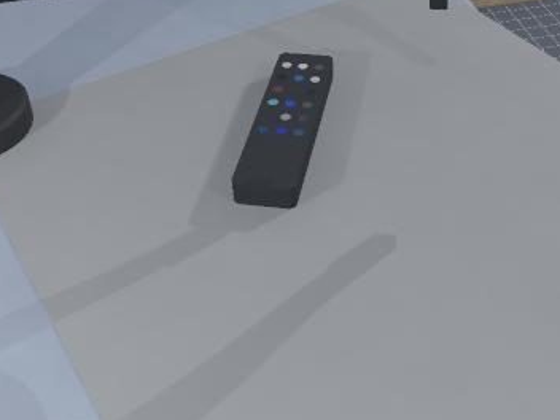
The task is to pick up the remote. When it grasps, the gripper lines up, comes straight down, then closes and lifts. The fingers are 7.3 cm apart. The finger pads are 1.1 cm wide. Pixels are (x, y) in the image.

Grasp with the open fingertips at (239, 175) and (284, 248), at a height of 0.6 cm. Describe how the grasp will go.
A finger hits the remote on the way in.
